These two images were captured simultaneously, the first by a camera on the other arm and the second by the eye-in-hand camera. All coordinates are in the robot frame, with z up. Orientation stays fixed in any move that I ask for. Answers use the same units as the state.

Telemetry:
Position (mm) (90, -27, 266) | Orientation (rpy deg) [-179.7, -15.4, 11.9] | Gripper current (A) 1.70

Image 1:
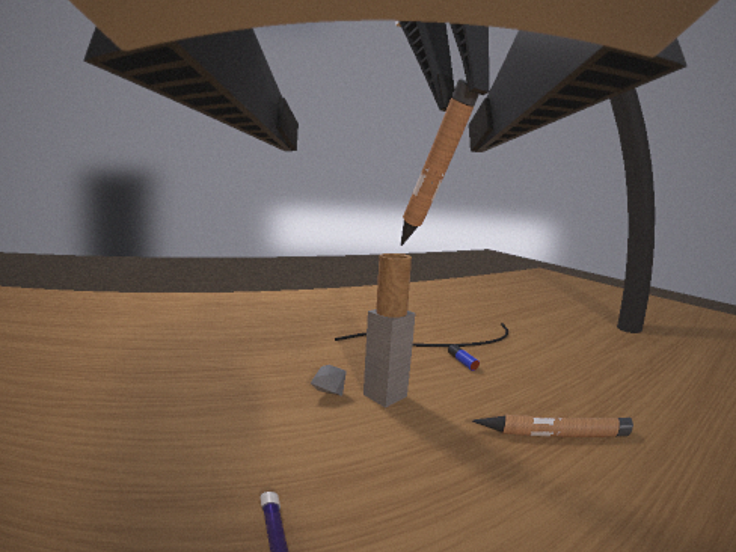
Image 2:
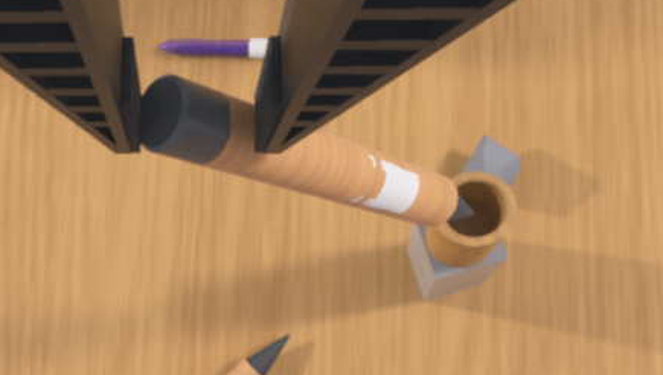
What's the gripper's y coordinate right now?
-27 mm
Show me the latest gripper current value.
1.70 A
